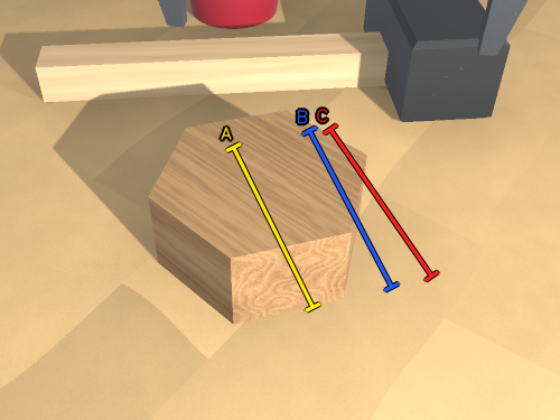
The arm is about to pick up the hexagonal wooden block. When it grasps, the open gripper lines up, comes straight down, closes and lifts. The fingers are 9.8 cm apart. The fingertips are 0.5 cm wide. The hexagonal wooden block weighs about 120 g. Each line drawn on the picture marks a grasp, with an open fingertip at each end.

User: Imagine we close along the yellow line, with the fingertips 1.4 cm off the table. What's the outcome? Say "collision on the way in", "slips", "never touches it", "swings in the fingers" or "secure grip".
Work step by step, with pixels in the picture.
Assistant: Open fingertips: (233, 147) and (312, 307)
Way in: clear.
The fingers overlap it by 2.3 cm from their tips.
Width at the pads: 7.7 cm
Once gripped, the pads press on it head-on.
Weight: about 120 g
Center of mass: (261, 209), 0.3 cm horizontally from the middle of where it's gripped
The pads can hold that.
Answer: secure grip
